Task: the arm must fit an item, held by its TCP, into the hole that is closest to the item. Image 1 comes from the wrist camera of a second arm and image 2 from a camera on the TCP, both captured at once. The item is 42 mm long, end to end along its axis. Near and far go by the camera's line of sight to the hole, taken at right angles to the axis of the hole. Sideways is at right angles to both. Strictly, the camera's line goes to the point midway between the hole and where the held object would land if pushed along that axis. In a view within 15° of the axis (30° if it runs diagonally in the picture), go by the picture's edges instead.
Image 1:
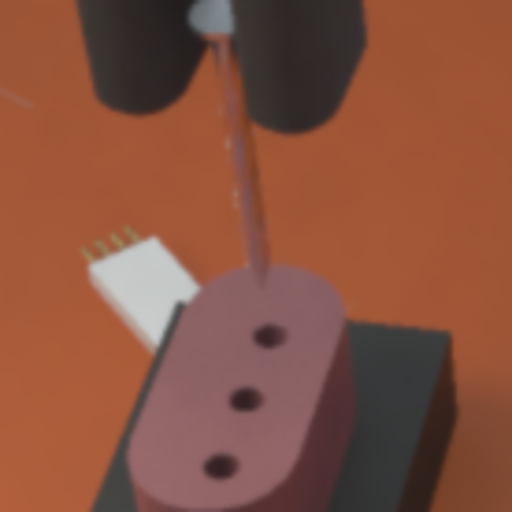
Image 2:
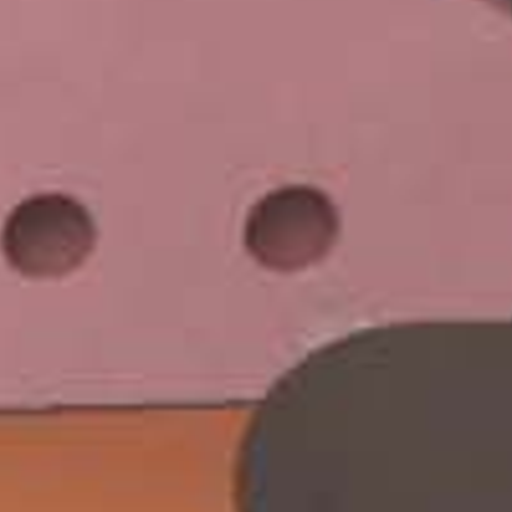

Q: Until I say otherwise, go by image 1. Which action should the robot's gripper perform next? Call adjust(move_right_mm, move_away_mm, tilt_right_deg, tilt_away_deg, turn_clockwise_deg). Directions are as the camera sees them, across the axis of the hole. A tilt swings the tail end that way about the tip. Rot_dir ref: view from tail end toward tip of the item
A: adjust(0.1, 0.2, 0, 0, 0)
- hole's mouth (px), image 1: (270, 335)
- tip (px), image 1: (262, 288)
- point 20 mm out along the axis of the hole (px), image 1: (252, 217)
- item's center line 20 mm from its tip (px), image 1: (244, 166)
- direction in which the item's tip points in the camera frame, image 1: [-0.01, 0.67, 0.74]
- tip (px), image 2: (318, 303)
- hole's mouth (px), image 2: (292, 231)
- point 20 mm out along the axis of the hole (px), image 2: (372, 414)
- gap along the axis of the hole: 8.4 mm
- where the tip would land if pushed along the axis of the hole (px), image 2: (287, 231)
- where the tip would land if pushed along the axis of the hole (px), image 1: (270, 336)

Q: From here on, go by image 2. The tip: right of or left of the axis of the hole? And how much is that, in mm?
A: 0.2 mm left

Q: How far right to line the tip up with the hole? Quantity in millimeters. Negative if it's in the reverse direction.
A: 0.2

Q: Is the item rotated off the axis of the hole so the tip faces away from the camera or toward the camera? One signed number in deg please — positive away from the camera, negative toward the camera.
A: 0
